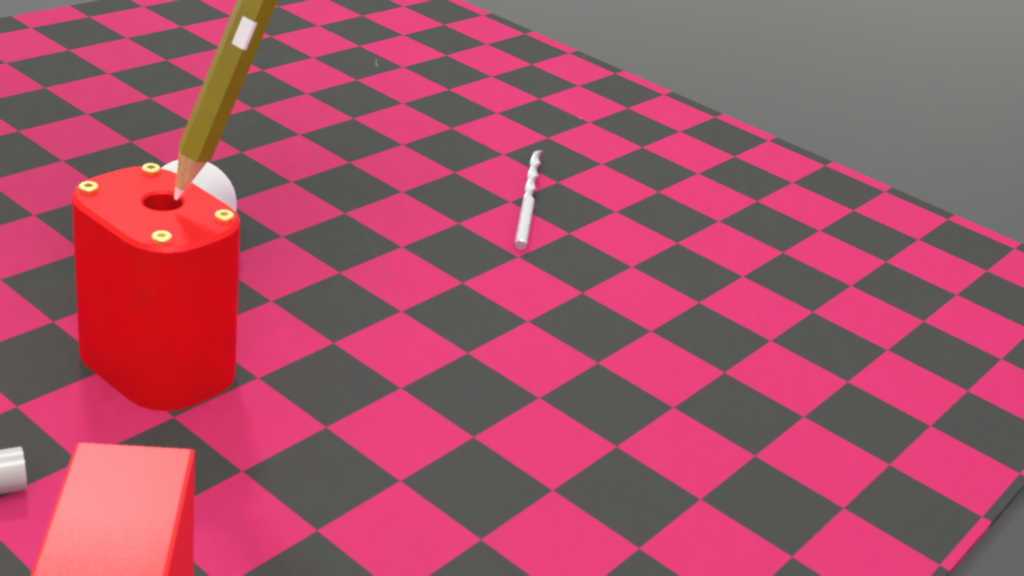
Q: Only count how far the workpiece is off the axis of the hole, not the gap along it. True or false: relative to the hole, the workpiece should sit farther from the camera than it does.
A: True

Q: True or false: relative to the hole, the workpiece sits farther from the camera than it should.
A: False

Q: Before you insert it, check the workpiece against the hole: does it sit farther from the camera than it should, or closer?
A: Closer

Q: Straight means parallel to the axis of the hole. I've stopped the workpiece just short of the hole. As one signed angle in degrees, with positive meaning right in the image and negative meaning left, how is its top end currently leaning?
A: 19.3°

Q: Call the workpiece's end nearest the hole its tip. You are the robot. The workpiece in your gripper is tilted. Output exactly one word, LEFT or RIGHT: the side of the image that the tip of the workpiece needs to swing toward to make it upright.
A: RIGHT

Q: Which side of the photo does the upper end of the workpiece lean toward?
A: The right.

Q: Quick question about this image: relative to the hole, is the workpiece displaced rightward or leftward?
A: It's displaced rightward.
